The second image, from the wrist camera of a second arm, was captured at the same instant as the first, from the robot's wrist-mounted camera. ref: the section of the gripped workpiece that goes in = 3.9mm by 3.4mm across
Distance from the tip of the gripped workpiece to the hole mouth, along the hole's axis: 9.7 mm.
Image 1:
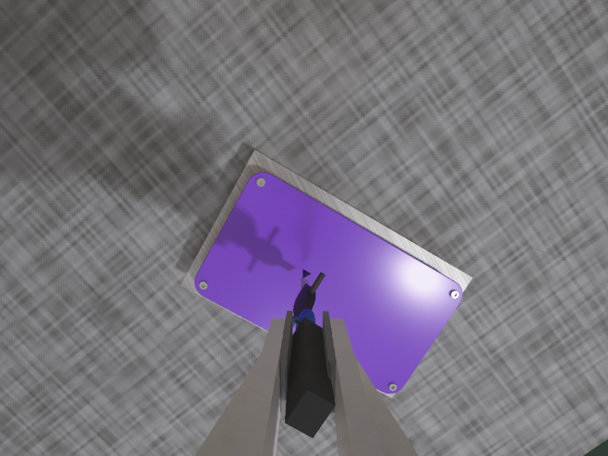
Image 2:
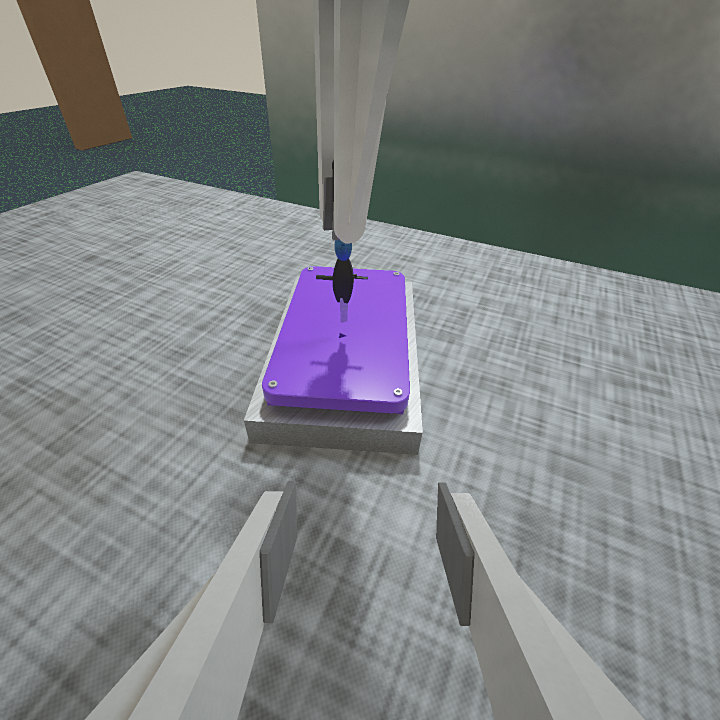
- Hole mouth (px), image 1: [305, 273]
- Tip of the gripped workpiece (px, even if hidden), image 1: [303, 280]
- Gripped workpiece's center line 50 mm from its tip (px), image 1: [306, 342]
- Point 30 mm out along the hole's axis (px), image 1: [307, 298]
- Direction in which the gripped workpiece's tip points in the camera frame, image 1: [-0.01, -0.13, 0.99]
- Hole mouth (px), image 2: [341, 335]
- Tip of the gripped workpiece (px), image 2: [343, 321]
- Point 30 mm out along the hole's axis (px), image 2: [341, 284]
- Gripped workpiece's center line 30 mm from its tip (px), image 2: [343, 266]
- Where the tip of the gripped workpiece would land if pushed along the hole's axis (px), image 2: [343, 336]
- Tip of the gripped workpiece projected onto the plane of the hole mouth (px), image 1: [303, 274]

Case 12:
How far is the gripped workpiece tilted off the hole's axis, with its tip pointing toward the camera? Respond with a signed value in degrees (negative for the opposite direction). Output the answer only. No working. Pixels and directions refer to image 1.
0

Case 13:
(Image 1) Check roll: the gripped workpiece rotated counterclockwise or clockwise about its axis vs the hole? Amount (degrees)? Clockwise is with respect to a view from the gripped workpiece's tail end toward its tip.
Hard to tell from this view: probably between 27° clockwise and 3° counterclockwise. A closer look or another angle would help.

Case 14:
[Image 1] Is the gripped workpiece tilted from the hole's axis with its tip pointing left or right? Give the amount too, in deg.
0°
